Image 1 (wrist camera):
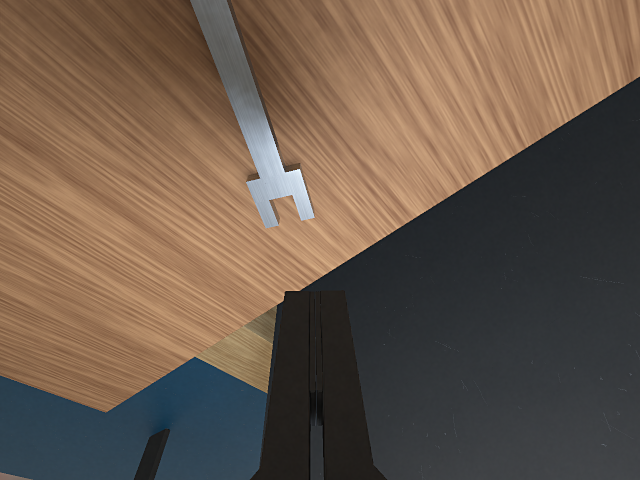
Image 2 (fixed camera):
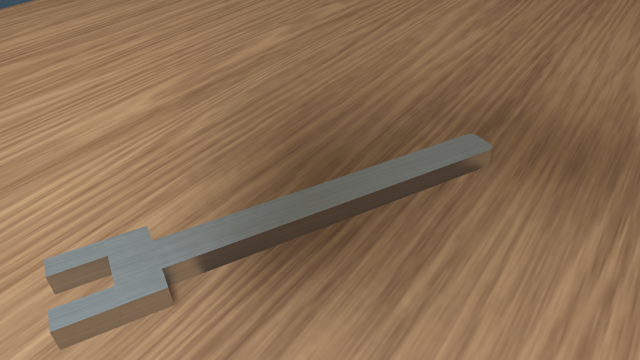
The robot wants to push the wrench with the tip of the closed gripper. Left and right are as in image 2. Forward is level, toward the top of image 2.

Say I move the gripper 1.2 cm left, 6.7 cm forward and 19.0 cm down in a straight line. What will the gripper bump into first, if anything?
The wrench
